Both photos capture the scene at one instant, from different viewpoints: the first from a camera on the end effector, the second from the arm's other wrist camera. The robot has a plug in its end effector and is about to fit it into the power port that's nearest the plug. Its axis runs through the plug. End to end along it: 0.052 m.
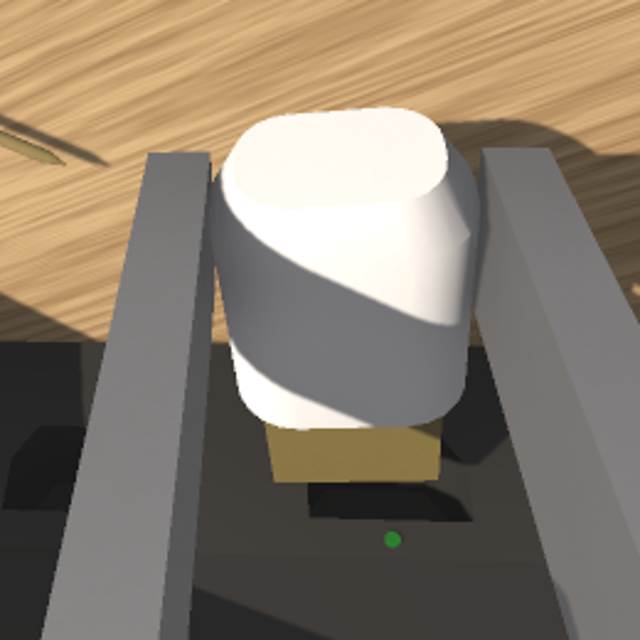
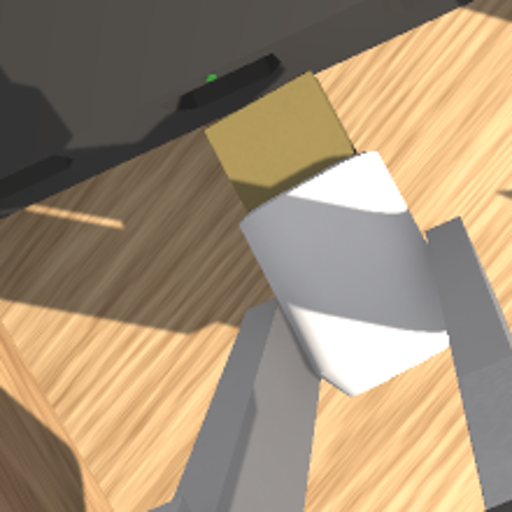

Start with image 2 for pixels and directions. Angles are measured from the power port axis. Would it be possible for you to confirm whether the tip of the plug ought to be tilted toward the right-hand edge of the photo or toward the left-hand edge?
It ought to be tilted toward the right-hand edge.
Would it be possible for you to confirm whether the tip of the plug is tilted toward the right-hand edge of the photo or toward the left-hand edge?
It is tilted toward the left-hand edge.
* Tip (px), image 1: (352, 439)
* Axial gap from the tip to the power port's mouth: 5.6 mm
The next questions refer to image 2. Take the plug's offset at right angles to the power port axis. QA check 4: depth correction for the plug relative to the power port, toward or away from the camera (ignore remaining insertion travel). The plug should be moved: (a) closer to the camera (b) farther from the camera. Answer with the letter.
a
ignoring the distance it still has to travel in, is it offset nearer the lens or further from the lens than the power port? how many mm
further from the lens, 1.2 mm
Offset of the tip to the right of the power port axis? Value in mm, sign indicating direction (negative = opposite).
5.0
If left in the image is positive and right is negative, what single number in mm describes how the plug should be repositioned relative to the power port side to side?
+5.0 mm
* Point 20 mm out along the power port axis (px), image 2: (269, 189)
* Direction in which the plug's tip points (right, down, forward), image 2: [-0.47, -0.88, 0.10]
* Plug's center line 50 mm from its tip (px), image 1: (338, 170)
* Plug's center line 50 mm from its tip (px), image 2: (398, 357)
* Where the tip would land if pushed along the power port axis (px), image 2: (252, 76)
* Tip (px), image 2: (264, 104)
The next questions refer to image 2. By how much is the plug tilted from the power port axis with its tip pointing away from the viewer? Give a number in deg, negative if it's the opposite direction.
1
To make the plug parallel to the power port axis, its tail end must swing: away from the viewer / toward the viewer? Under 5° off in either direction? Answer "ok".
ok
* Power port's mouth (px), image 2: (225, 85)
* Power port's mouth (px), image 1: (386, 474)
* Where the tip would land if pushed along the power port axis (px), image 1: (350, 460)
